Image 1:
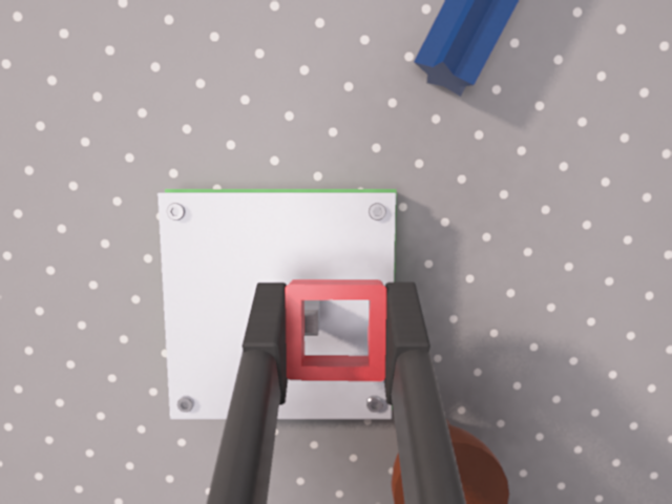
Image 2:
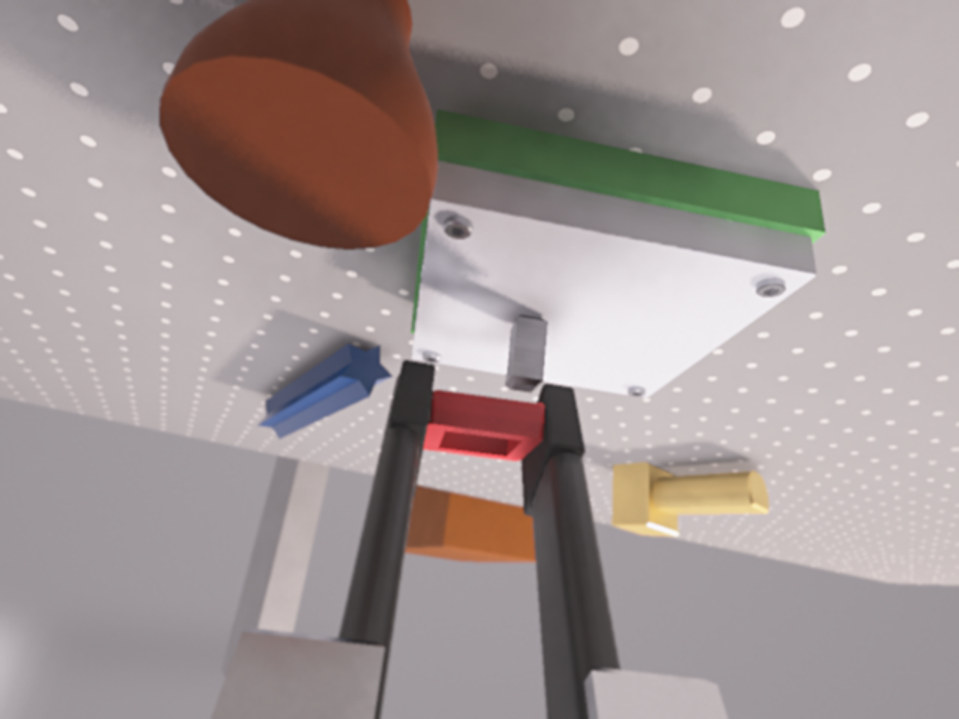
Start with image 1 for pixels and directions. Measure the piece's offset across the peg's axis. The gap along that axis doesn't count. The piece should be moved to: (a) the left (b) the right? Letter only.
a
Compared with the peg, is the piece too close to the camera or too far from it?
Too close
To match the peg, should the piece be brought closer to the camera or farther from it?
Farther
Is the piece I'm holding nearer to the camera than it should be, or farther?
It's nearer than it should be.
